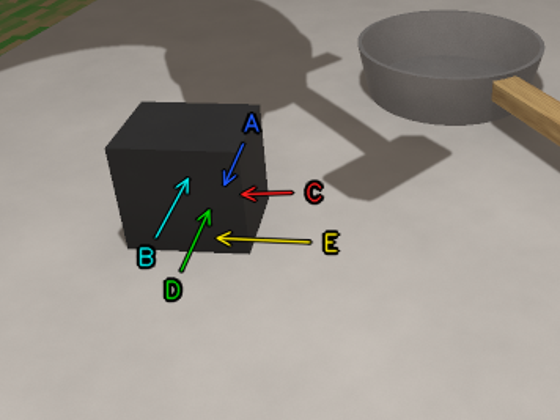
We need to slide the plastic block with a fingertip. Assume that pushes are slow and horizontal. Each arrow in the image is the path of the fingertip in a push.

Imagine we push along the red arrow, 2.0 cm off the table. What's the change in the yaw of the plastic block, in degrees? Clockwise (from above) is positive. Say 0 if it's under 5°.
0

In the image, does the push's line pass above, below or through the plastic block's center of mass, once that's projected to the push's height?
Through it

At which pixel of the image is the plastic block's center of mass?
[194, 176]

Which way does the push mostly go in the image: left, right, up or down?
left

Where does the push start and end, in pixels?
From [291, 192] to [242, 194]
